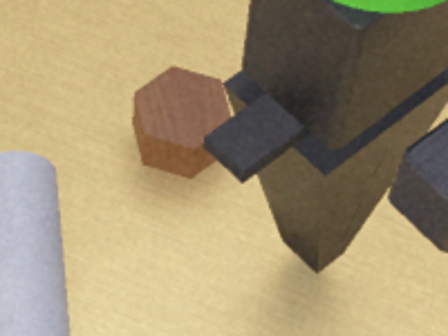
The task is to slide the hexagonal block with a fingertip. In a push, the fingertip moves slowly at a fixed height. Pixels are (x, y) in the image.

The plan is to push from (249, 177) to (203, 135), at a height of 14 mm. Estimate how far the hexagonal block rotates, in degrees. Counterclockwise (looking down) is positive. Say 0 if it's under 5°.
0
